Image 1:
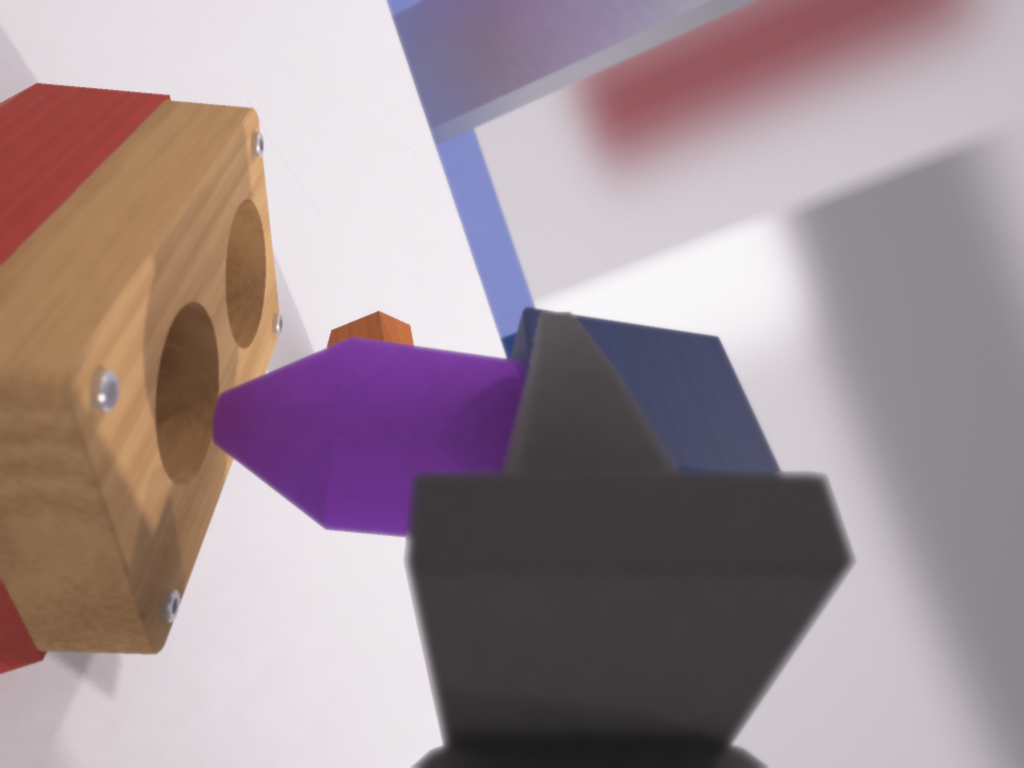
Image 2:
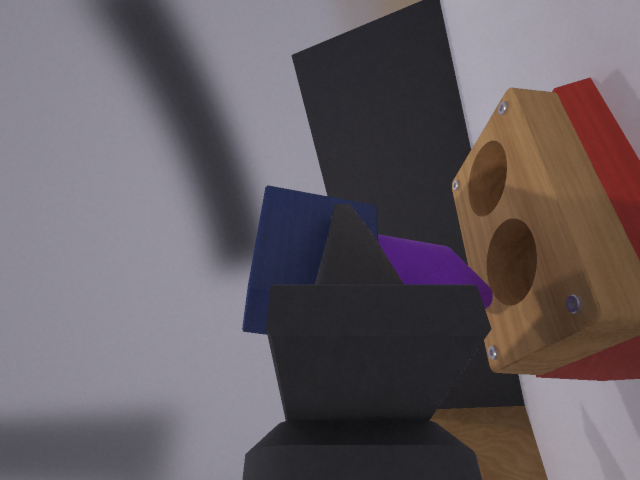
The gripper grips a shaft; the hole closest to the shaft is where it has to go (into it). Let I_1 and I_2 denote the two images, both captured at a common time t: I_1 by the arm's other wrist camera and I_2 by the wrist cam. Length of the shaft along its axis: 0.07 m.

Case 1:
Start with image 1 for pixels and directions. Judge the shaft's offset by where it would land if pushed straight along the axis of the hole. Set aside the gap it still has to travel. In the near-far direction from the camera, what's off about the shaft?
It's too near the camera.
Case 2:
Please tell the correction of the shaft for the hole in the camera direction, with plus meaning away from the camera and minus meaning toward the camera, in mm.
+11 mm
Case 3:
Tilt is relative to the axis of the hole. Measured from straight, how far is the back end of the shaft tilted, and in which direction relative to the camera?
6°, away from the camera
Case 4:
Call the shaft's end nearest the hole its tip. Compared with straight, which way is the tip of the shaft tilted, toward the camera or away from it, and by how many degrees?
Toward the camera, 6°
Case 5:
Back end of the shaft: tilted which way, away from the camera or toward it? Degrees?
Away from the camera, 6°
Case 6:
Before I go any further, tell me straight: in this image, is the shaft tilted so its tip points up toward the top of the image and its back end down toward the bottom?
Yes
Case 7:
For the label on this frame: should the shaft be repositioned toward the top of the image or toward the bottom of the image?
Top
